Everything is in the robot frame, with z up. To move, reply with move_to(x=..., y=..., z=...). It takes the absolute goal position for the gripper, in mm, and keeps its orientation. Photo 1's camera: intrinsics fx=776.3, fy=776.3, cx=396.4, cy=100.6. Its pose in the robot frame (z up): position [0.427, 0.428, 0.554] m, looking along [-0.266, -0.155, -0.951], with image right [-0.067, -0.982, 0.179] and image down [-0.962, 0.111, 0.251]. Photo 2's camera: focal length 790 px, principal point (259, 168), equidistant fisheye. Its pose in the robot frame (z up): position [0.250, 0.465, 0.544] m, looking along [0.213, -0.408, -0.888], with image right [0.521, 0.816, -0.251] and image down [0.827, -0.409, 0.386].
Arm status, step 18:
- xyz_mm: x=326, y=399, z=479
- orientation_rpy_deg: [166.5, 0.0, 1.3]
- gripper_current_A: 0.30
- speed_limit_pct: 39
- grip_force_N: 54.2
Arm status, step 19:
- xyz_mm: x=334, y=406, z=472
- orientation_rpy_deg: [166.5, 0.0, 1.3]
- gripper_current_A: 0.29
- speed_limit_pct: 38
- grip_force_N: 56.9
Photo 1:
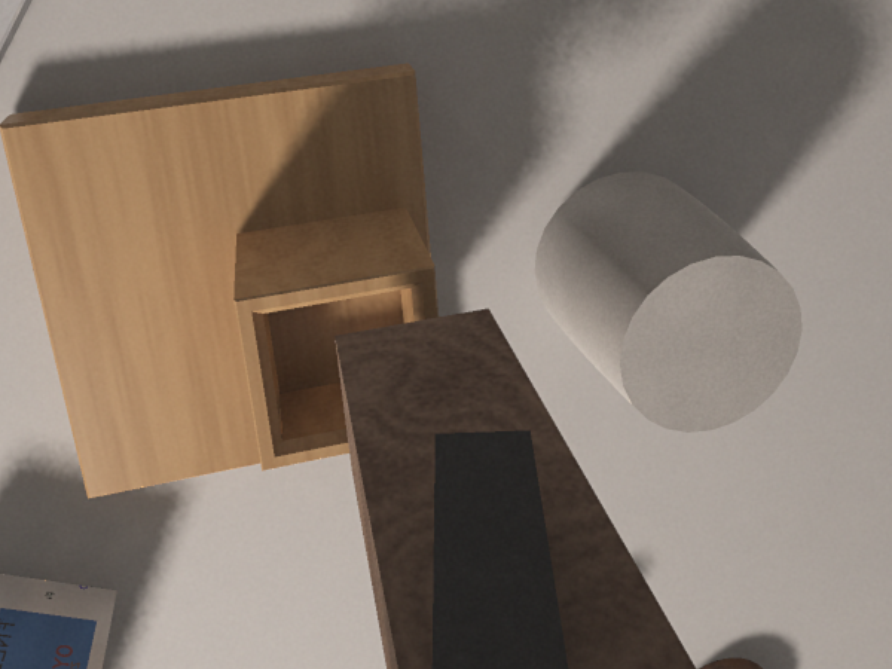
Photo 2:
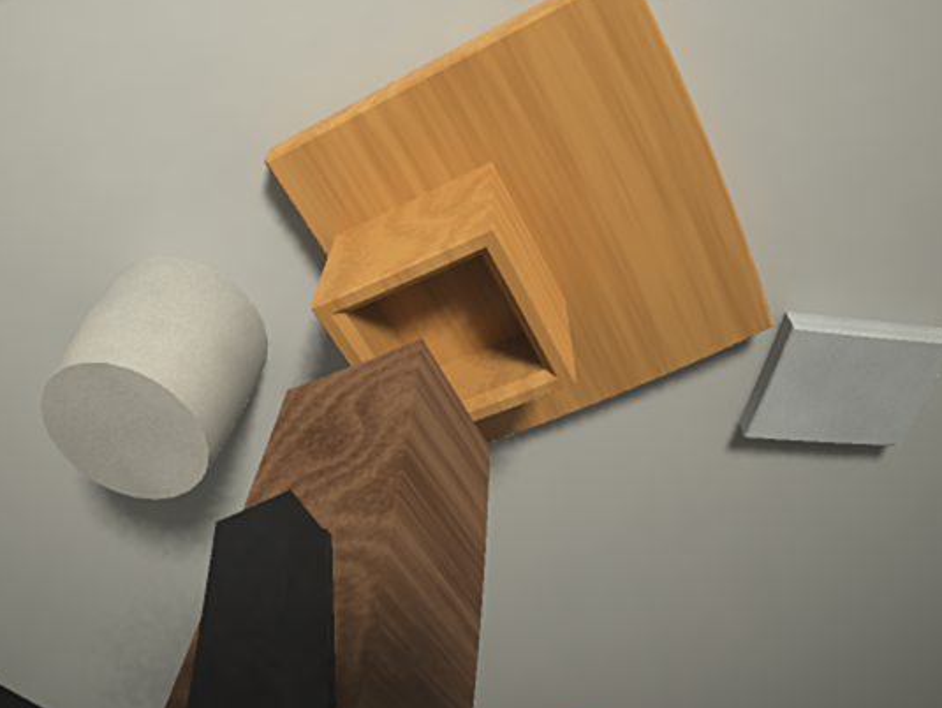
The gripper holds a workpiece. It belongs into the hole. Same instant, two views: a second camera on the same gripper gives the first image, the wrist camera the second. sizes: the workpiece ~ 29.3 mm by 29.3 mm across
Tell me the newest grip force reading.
56.9 N

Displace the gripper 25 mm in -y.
move_to(x=334, y=381, z=472)

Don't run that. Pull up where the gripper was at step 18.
x=326, y=399, z=479
